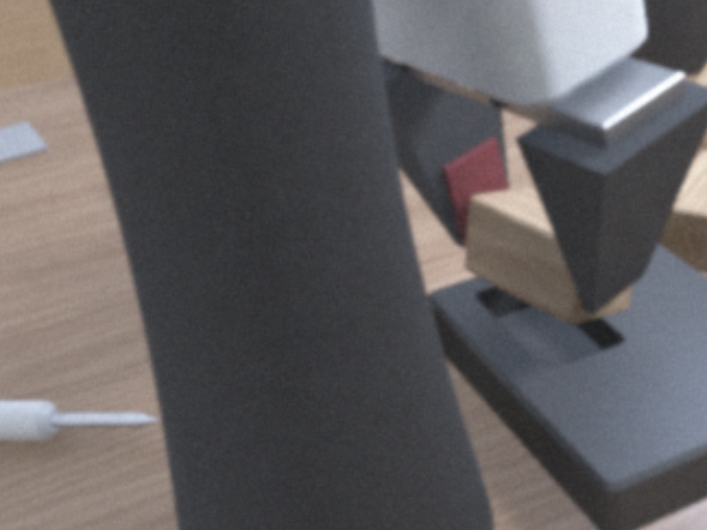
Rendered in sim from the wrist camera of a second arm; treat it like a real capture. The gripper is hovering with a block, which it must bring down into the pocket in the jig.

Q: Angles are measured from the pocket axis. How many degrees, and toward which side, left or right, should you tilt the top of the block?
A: 10.5 degrees, left
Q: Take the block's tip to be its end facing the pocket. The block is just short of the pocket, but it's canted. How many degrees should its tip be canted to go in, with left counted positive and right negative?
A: -10.5°
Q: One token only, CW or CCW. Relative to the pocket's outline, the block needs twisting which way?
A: CW
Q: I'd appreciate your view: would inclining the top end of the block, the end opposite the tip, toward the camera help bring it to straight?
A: Yes
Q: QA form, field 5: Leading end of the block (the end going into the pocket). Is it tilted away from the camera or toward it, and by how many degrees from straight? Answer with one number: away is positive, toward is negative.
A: -9.6°
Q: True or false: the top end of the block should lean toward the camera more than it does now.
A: True
